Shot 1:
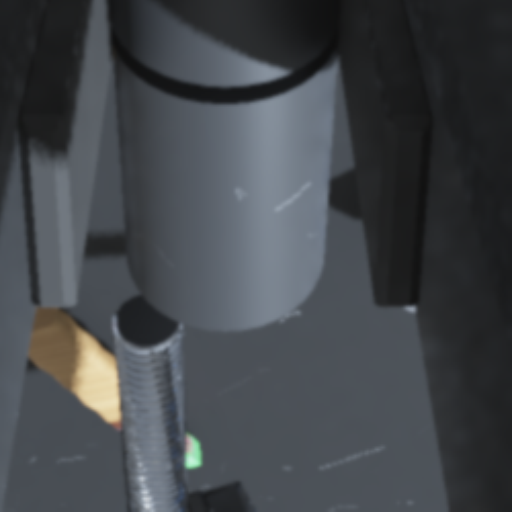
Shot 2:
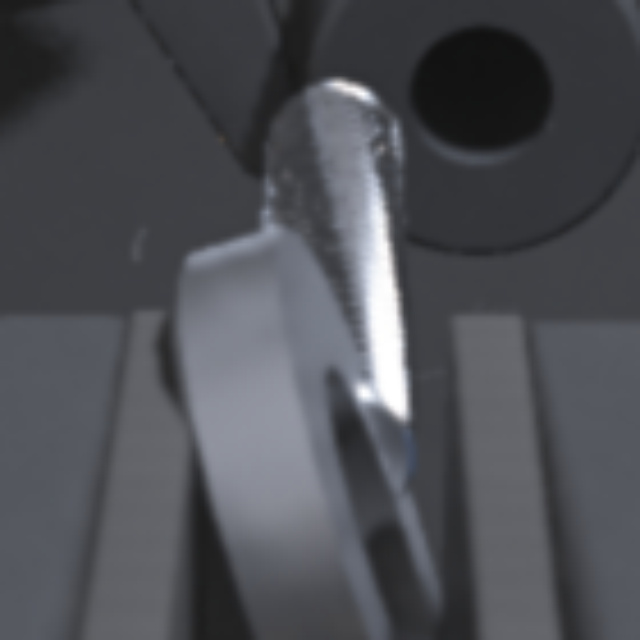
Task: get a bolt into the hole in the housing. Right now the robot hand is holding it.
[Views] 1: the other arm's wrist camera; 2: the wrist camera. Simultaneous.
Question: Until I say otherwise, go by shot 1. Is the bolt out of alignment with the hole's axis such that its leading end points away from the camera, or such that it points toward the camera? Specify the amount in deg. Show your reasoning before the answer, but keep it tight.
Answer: Leading end at (147,320)
20 mm back along its center line: (156,477)
If it were straight, that would be at (156,477)
The difference has a component of 0.0 px toward the camera
At about 11.63 px/mm, that's 0.0 / 11.63 = 0.0 mm
Its back end leans asin(0.0 / 20) = 0° that way
Answer: 0°
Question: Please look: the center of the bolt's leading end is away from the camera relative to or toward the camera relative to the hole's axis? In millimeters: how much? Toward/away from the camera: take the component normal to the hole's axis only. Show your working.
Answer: Shot 1: leading end at (147,320), hole at (225,252)
Shot 2: leading end at (333,144), hole at (480,95)
Let g be the gap along the axis, d the offset away from shot 1's camera, and s the offset to the right in shot 1
s ≈ -5.5 mm
In shot 1 it looks 4.6 mm out along the axis: 0.64 g - 0.77 d - 0.03 s = 4.6
In shot 2 it looks 1.0 mm out along the axis: 0.31 g + 0.94 d - 0.14 s = 1.0
Solving: g = 5.2 mm, d = -1.5 mm
Answer: Toward, 1.5 mm
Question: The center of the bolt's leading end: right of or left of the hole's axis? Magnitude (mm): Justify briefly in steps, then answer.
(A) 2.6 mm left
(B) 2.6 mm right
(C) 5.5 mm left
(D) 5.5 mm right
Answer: Leading end at (147,320), hole at (225,252)
Gap along the axis ≈ 5.2 mm
Pushed straight in, it lands at (144,272)
Its miss has a component of 81.0 px left
Scale that way ≈ 14.75 px/mm
Offset = 81.0 / 14.75 = 5.5 mm
Answer: C
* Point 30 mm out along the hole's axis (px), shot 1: (225,491)
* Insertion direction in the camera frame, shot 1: [0.00, -0.78, -0.62]
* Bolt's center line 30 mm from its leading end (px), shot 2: (331,486)
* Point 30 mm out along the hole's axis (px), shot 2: (521,407)
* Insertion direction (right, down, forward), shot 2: [-0.01, -0.45, 0.89]
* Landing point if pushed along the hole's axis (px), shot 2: (334,100)
